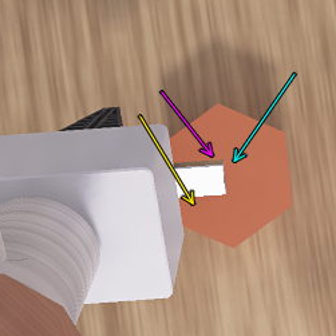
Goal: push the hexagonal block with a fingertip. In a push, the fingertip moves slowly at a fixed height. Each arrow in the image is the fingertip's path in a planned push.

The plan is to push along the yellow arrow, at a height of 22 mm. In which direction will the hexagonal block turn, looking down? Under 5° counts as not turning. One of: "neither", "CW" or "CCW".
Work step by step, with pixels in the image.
The push goes from (140, 116) to (192, 203).
In the image, it goes mostly down.
The center of mass is at (228, 176).
The push's line passes left of the center of mass.
Pushing down, left of the center of mass, turns it counterclockwise.
Answer: CCW
